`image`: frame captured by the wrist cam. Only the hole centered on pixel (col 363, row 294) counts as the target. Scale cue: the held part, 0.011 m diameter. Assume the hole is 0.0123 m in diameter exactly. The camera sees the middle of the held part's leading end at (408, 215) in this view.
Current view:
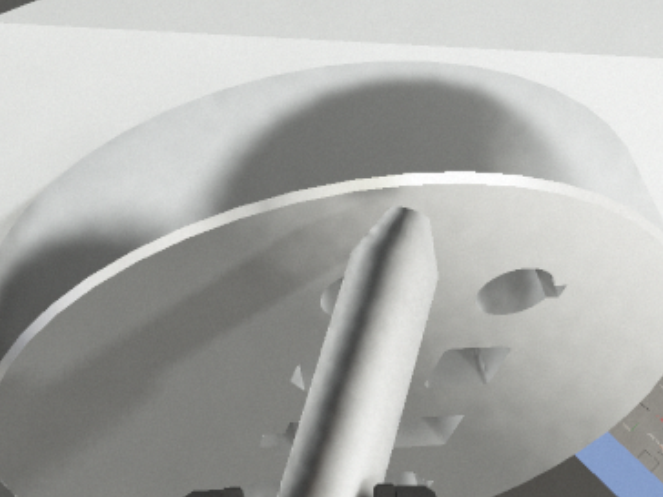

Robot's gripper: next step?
Tilt the held part's tail end 30° to the right and 14° toward the viewer, pivoting on its tip. Shift the held part 8.5 mm to the left and 20.7 mm away from the viewer. Then push it straight in.
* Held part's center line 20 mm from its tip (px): (364, 371)
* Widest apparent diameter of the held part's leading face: 43 px
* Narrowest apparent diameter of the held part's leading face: 14 px
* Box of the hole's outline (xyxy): [320, 269, 406, 319]
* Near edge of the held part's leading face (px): (404, 207)
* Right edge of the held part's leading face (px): (429, 220)
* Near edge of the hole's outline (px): (356, 271)
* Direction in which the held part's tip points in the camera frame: [0.30, -0.86, 0.41]
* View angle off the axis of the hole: 59°
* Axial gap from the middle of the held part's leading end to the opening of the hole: 3.4 mm
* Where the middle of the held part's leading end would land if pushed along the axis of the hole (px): (402, 194)
